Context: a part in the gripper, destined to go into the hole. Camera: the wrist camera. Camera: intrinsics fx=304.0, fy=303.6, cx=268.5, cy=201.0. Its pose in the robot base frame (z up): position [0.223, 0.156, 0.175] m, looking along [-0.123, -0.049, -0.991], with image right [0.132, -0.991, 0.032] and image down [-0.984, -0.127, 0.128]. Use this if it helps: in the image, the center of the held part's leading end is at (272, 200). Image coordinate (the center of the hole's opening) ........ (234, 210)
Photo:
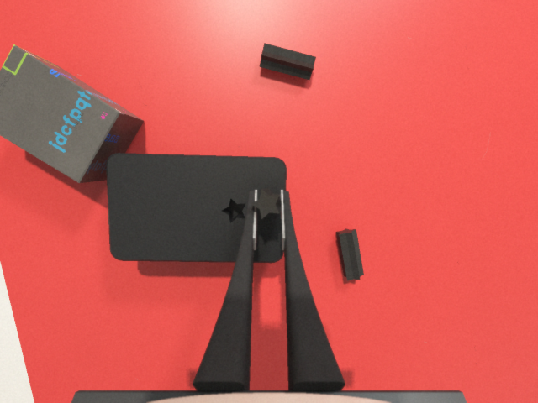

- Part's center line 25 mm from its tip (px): (267, 203)
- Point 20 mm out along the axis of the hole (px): (230, 218)
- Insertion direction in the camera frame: [-0.03, -0.13, 0.99]
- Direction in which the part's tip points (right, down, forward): [0.09, -0.05, 0.99]
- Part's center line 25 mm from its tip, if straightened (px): (275, 208)
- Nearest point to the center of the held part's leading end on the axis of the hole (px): (234, 211)
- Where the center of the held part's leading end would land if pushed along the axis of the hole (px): (272, 200)

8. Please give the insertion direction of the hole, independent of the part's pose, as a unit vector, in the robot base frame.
[0.00, 0.00, -1.00]

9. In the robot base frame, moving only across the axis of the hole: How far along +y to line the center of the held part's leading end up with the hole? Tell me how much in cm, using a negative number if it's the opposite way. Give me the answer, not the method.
1.70

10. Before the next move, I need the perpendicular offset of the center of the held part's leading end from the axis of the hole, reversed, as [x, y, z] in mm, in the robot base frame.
[-7.3, 17.0, 0.0]

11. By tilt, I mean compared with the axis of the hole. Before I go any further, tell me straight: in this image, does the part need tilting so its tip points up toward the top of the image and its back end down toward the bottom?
Yes

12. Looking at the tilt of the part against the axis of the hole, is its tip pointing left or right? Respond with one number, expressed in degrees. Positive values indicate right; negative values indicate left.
7

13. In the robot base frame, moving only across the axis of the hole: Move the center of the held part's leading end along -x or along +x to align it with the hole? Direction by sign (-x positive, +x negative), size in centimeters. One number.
0.73

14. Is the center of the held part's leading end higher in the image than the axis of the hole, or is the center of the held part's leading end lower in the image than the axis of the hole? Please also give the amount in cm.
Higher, 0.50 cm
